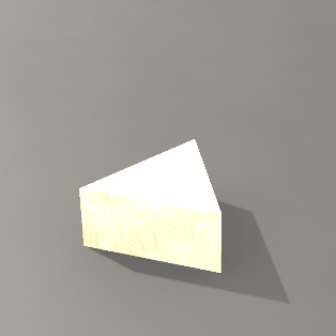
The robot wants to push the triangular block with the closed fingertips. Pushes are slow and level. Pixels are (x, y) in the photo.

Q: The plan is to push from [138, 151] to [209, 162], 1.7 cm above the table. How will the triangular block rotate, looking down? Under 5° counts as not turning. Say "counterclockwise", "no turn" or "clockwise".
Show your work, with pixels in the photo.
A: In the photo, it goes mostly right.
The center of mass is at [166, 207]. Projected to the push's height, it's at [165, 195].
The push's line passes above the center of mass.
Pushing right, above the center of mass, turns it clockwise.
Answer: clockwise
